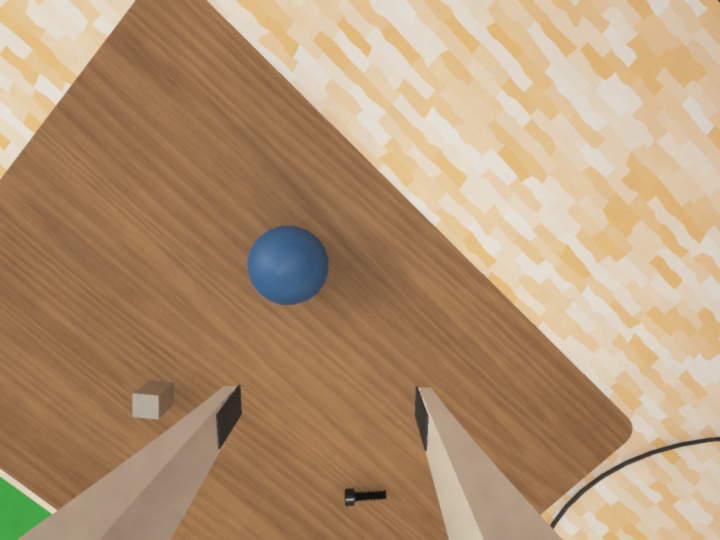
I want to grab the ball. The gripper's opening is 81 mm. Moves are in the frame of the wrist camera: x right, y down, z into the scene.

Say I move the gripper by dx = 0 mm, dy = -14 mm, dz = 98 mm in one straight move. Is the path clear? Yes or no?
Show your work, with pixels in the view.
Path of the gripper's tip: (328, 400) to (341, 329)
Height above the table: 109 mm to 10 mm
Nothing is in the way.
Answer: Yes
